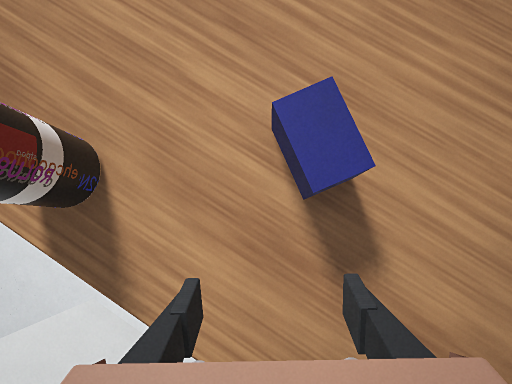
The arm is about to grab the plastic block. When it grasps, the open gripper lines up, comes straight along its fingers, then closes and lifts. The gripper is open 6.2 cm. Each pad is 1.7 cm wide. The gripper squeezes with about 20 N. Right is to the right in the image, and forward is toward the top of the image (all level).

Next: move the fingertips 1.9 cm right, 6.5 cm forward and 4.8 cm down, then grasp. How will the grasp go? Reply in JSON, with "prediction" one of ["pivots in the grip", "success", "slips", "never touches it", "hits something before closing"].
{"prediction": "hits something before closing"}

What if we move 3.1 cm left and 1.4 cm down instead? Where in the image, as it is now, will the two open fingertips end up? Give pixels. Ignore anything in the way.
[146, 290] and [271, 287]

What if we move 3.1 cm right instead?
[271, 297] and [415, 294]

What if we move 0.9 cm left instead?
[182, 297] and [322, 294]
